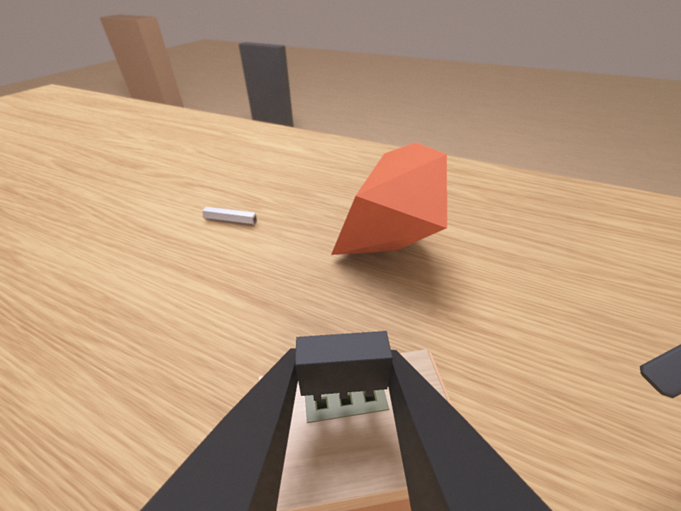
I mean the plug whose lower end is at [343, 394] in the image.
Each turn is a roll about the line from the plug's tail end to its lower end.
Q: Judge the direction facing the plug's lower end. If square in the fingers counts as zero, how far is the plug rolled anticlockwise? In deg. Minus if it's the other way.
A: -5
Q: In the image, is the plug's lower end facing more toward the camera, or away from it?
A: Away
